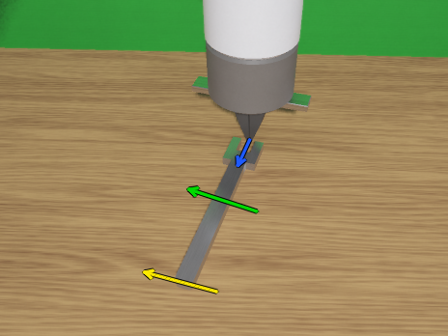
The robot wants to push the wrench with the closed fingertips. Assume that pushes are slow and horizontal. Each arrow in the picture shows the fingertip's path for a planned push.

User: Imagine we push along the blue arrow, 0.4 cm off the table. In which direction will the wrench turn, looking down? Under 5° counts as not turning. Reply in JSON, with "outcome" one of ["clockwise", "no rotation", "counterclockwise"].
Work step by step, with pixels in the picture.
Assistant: The push goes from (249, 139) to (237, 165).
In the picture, it goes mostly down.
The center of mass is at (223, 197).
The push's line passes through the center of mass.
Pushing down, through the center of mass, slides it with almost no turn.
Answer: {"outcome": "no rotation"}
